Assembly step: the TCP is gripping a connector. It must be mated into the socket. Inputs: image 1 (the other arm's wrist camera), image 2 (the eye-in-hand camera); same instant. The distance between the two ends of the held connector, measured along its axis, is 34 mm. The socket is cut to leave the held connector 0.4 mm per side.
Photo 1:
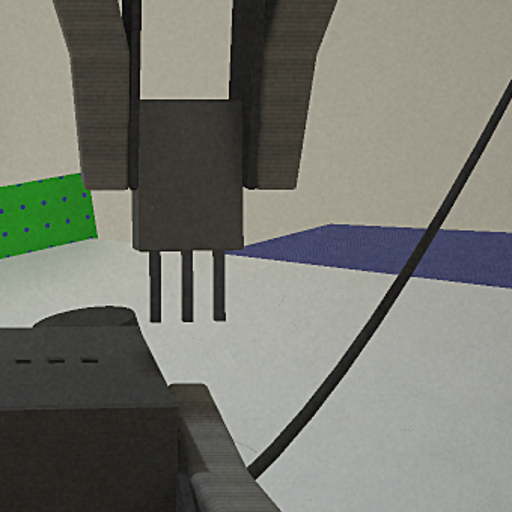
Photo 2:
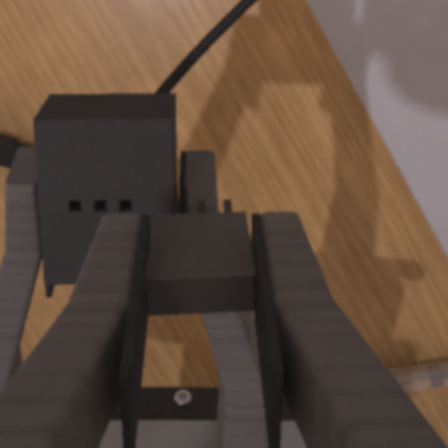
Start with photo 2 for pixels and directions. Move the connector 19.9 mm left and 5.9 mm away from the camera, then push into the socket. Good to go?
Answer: No. Tilt the connector's back end 6 degrees away from the camera, pivoting on its tip. Then make that move, and guide it straight in.
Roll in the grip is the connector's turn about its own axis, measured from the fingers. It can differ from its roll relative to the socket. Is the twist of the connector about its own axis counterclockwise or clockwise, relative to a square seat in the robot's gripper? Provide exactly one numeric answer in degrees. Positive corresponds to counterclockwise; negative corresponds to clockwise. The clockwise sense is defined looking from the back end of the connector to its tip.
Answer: 2
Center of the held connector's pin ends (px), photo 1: (187, 321)
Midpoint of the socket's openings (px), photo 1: (56, 360)
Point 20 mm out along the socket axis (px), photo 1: (56, 229)
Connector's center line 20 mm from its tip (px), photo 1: (186, 193)
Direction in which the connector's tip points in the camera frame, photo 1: [0.01, 1.00, 0.01]
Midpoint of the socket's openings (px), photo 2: (100, 206)
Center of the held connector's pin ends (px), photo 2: (201, 204)
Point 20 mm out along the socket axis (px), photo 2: (84, 262)
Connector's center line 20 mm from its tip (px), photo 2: (201, 250)
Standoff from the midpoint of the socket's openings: 4.9 mm
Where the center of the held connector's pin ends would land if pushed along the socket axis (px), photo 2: (201, 192)
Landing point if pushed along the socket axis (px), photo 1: (187, 352)
